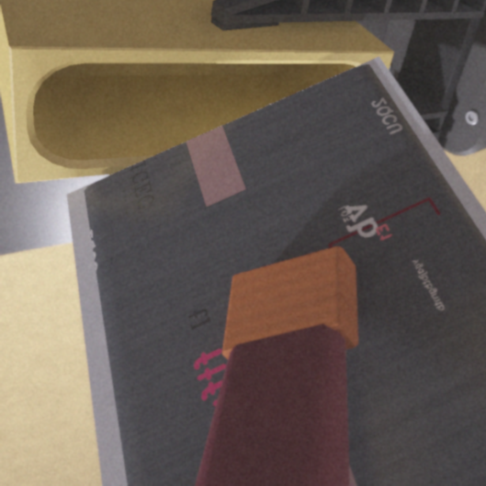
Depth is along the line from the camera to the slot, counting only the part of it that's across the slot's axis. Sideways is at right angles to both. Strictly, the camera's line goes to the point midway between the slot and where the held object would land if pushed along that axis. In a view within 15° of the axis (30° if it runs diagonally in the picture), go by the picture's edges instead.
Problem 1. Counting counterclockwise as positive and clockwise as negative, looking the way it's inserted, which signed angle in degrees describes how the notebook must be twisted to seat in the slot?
-32°
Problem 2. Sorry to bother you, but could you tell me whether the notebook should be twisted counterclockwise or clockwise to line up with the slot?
Clockwise
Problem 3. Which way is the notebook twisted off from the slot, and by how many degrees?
Counterclockwise, 32°
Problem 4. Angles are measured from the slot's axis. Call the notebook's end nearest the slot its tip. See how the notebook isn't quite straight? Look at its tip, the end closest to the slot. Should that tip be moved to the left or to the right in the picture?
Left
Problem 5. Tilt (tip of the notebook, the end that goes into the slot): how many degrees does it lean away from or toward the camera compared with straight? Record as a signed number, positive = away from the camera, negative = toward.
-7°
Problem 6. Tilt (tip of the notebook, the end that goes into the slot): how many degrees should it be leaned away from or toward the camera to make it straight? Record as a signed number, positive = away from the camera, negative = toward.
7°
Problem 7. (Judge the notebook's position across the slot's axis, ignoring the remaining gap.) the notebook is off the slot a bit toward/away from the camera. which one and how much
away, 4.9 mm
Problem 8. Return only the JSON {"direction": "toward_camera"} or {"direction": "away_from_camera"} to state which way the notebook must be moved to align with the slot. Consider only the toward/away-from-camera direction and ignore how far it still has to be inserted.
{"direction": "toward_camera"}
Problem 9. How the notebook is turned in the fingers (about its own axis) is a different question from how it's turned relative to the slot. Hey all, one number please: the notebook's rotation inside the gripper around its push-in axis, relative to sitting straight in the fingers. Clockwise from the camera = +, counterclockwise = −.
9°
